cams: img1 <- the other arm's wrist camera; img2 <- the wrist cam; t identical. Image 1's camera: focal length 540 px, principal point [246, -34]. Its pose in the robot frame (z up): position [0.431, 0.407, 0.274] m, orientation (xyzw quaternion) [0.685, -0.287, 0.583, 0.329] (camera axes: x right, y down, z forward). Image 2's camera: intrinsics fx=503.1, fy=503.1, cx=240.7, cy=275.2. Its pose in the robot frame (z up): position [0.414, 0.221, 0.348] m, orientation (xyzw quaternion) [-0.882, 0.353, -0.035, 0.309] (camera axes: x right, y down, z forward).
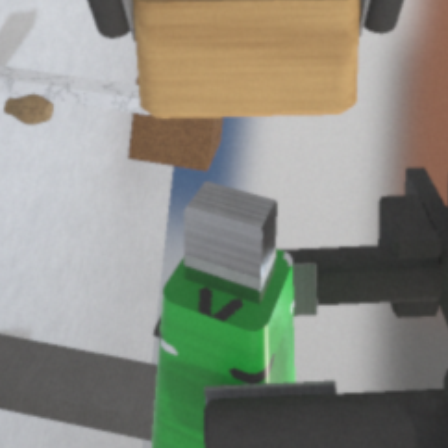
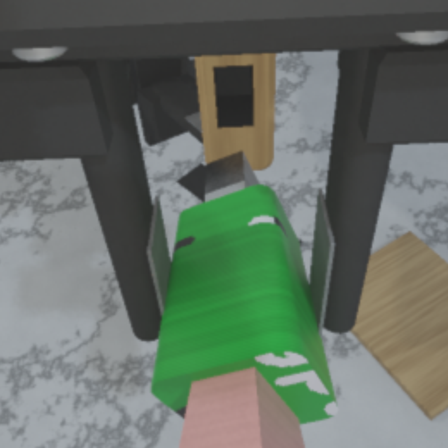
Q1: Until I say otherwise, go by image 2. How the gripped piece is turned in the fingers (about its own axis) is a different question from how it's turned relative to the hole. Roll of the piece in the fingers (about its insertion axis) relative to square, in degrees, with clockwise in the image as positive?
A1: -21°
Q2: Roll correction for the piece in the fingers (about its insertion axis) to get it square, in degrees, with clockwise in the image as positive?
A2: 21°
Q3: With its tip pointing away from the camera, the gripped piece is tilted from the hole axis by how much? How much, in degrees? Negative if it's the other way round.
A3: -3
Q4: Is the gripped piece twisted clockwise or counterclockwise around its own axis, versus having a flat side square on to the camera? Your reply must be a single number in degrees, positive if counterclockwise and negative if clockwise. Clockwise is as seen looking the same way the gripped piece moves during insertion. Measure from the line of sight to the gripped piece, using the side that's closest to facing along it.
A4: +21
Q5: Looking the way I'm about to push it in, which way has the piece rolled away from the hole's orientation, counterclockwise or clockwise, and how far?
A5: Counterclockwise, 21°.
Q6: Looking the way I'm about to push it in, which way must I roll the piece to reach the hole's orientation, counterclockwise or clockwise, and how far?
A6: Clockwise, 21°.
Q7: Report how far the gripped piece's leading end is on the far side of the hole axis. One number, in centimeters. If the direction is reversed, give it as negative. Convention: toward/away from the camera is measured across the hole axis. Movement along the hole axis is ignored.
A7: +0.86
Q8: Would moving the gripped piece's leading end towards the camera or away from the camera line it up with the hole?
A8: towards
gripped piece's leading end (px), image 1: [231, 203]
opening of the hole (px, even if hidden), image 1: [275, 96]
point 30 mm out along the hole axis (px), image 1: [275, 235]
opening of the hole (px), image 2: [234, 98]
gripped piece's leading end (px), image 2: [238, 180]
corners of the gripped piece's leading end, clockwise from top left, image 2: [207, 163], [242, 150], [266, 197], [234, 208]
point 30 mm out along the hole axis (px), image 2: [237, 170]
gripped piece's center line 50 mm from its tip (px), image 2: [247, 371]
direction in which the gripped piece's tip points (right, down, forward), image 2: [-0.04, -0.78, 0.63]
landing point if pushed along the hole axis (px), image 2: [235, 128]
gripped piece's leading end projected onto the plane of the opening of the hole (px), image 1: [228, 97]
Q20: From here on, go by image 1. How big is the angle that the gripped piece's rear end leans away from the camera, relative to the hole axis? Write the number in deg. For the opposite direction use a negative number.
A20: 0
